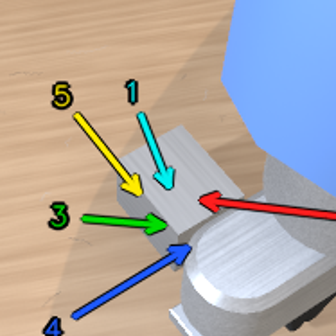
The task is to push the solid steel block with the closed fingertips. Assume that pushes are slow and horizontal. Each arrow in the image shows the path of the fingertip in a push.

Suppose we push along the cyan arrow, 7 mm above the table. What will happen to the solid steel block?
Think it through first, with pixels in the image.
The push goes from [140, 115] to [169, 186].
In the image, it goes mostly down.
The center of mass is at [177, 197]. Projected to the push's height, it's at [176, 207].
The push's line passes through the center of mass.
Pushing down, through the center of mass, slides it with almost no turn.
Answer: It slides along with almost no turn.
